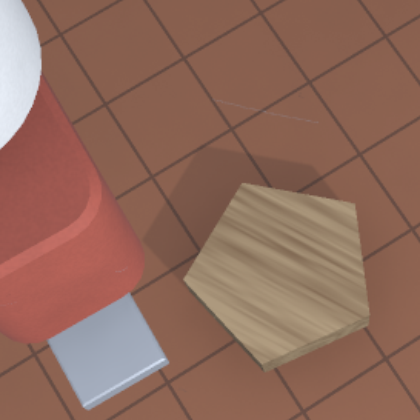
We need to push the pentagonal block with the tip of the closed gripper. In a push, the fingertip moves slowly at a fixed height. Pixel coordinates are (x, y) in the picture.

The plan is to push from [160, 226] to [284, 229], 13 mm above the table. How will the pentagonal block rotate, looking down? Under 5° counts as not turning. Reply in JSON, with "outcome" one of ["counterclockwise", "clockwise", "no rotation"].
{"outcome": "clockwise"}
